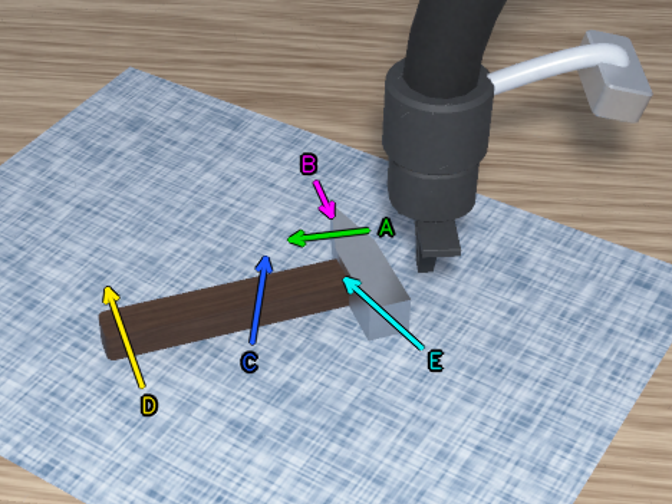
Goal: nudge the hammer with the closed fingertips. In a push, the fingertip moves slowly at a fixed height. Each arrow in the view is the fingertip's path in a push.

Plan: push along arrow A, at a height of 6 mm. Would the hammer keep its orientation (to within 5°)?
No.
